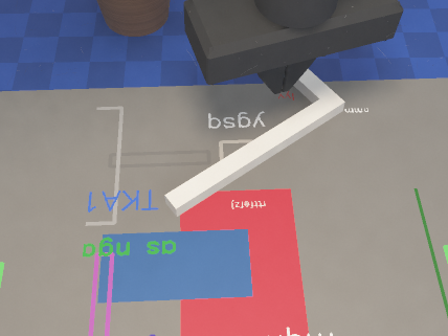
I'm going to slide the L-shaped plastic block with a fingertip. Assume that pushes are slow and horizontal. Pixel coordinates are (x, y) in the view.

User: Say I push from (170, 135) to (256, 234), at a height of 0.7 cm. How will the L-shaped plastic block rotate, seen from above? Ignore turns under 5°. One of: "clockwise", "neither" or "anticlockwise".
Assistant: anticlockwise
